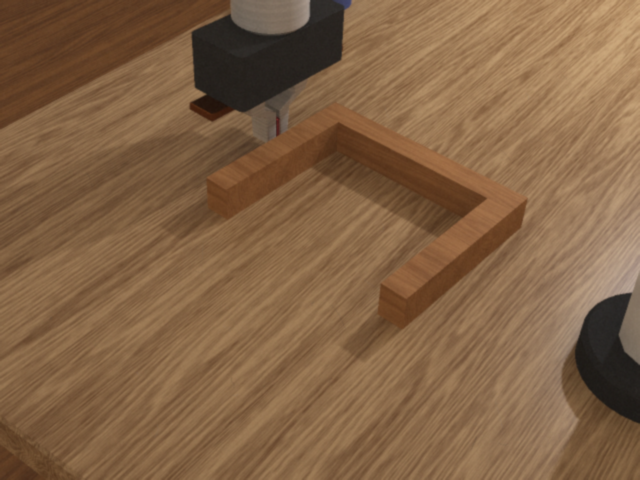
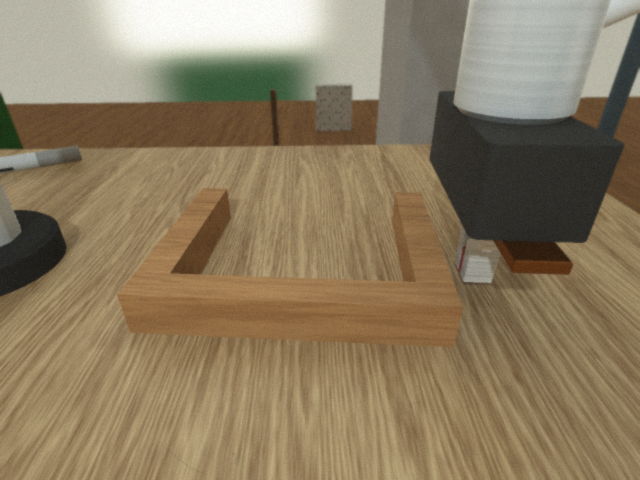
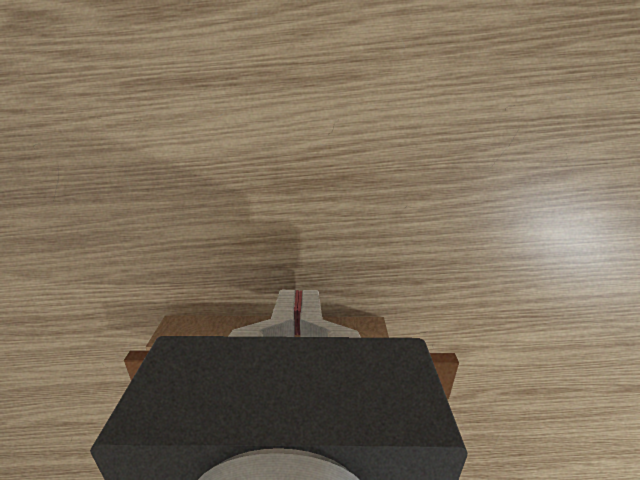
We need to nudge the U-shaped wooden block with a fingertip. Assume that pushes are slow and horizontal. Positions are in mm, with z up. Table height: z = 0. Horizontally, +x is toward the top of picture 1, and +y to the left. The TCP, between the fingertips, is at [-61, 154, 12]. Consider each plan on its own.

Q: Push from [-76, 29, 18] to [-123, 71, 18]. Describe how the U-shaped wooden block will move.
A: It slides along with almost no turn.

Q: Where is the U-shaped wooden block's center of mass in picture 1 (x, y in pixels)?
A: [382, 190]

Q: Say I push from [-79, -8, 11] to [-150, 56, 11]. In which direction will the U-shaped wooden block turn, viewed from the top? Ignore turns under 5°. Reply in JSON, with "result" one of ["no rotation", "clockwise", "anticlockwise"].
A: {"result": "clockwise"}

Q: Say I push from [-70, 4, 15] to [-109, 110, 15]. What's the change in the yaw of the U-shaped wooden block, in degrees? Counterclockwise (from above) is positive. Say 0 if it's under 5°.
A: 24

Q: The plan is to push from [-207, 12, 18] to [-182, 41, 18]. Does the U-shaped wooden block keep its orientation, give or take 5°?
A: Yes.

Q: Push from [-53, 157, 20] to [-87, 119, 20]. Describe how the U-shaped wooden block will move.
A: It slides along with almost no turn.

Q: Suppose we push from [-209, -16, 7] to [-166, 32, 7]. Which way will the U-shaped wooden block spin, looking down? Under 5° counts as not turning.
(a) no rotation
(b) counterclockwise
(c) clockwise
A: a
